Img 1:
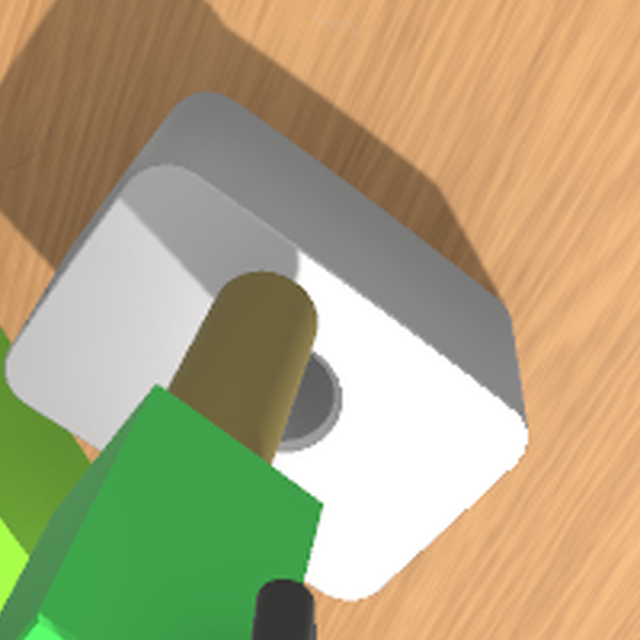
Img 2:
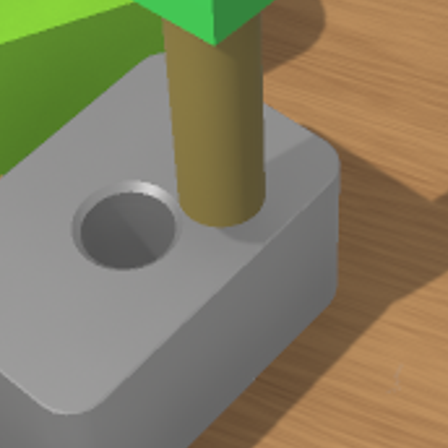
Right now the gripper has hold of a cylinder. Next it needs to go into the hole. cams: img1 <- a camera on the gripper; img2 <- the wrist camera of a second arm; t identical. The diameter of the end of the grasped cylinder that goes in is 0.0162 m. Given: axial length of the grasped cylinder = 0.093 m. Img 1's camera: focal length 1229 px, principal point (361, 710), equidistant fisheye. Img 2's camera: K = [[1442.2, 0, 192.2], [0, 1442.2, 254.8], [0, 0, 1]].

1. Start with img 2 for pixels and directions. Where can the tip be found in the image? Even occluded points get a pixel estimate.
(222, 202)
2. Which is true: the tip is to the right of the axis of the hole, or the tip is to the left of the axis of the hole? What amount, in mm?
18.3 mm right
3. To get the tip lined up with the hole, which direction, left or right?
left
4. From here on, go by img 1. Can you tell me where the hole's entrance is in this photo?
(277, 398)
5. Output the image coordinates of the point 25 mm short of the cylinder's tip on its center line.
(232, 393)
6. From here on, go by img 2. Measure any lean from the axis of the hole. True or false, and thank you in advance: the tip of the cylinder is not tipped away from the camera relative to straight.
True
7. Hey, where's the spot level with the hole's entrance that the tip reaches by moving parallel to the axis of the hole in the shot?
(224, 224)
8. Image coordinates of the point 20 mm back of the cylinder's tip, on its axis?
(217, 124)
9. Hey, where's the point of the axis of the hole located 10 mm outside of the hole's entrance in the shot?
(121, 192)
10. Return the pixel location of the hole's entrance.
(127, 224)
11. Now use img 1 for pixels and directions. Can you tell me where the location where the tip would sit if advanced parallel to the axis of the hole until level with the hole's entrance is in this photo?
(271, 295)
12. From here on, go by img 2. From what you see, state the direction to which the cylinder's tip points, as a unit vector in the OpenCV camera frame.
[0.05, 0.65, 0.76]
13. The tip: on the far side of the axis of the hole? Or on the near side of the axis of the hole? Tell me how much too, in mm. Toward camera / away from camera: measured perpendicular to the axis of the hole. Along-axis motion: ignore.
2.8 mm to the near side
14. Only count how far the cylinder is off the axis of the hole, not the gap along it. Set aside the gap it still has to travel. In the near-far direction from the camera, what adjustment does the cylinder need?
Move it farther from the camera.
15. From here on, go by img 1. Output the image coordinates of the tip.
(267, 314)
